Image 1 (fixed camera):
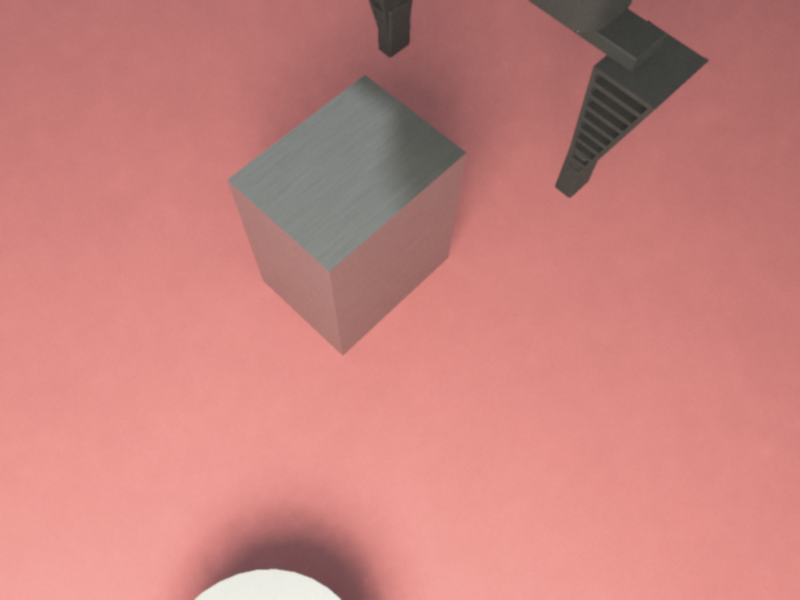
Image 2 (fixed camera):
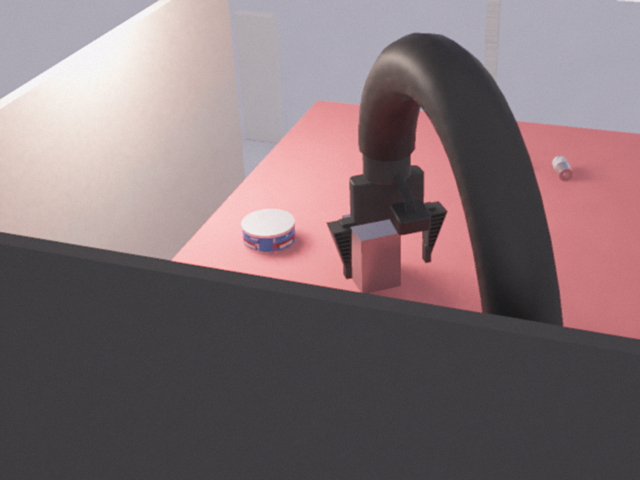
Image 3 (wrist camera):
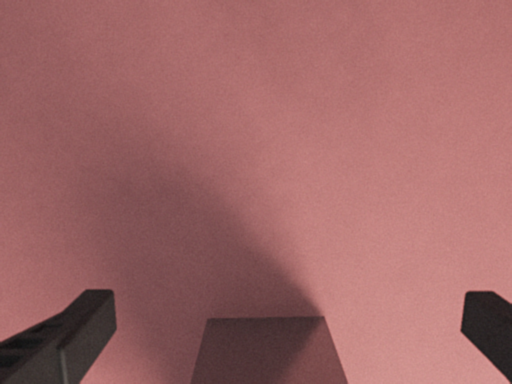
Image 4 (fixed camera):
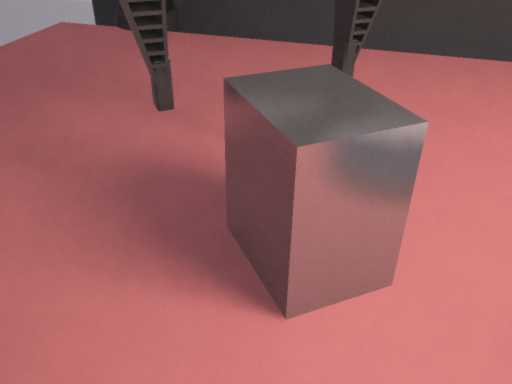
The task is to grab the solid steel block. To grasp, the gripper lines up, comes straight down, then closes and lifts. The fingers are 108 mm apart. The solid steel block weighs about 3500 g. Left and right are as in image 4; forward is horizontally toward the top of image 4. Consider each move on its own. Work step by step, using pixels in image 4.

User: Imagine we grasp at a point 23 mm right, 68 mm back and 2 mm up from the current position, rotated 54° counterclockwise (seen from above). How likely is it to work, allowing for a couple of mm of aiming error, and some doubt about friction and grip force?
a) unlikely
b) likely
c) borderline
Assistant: Open fingertips: (282, 199) and (319, 101)
Their height above the table: 66 mm
Way in: a finger hits the solid steel block at (302, 146).
Answer: a

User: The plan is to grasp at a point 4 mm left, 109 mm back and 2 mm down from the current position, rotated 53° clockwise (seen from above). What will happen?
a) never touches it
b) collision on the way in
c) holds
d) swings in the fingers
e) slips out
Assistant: Open fingertips: (154, 159) and (369, 232)
Their height above the table: 62 mm
Way in: clear.
The fingers overlap it by 30 mm from their tips.
They meet a corner or a slope.
That's too steep for friction to hold.
Answer: e
